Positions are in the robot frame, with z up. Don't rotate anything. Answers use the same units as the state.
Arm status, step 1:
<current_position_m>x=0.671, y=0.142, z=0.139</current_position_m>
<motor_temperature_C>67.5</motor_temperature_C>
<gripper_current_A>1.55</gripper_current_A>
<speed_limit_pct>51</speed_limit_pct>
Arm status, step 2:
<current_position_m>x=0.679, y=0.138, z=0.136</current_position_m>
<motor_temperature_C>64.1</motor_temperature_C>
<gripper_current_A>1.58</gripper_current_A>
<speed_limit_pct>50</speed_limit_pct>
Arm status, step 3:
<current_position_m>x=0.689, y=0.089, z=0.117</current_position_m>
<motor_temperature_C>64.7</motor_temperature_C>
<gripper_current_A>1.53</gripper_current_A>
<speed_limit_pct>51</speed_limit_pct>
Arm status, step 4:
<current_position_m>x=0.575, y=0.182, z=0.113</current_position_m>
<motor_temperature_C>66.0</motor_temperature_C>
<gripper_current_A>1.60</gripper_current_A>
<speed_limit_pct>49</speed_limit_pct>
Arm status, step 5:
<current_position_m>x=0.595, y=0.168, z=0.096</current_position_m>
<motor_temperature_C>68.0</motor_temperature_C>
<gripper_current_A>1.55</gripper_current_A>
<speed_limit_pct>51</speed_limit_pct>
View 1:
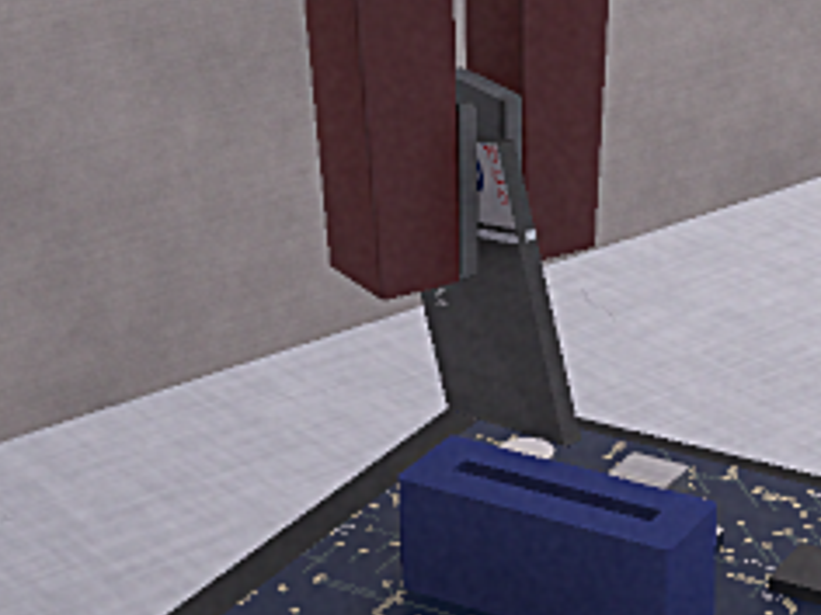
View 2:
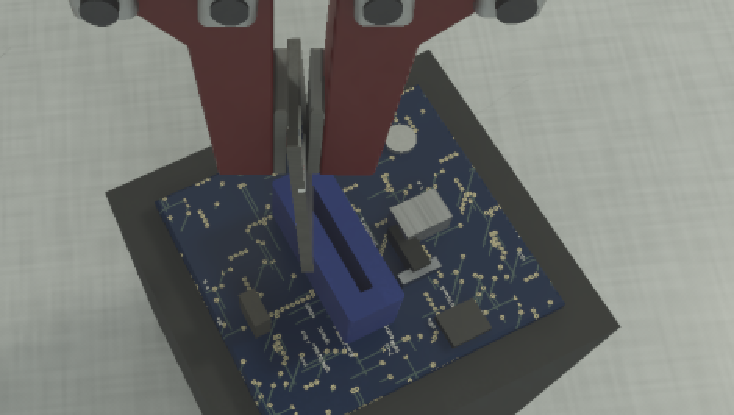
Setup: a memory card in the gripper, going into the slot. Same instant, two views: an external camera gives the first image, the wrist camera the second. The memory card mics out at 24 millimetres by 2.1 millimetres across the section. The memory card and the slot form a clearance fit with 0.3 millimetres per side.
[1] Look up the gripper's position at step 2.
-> x=0.679, y=0.138, z=0.136

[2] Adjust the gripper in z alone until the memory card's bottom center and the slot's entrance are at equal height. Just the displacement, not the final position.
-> x=0.000, y=0.000, z=-0.010

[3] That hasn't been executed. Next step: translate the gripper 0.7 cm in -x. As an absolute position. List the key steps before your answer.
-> Now at x=0.595, y=0.168, z=0.096
Move by x=-0.007, y=0.000, z=0.000
x: 0.595 - 0.007 = 0.588
y: 0.168 + 0.000 = 0.168
z: 0.096 + 0.000 = 0.096
Answer: x=0.588, y=0.168, z=0.096
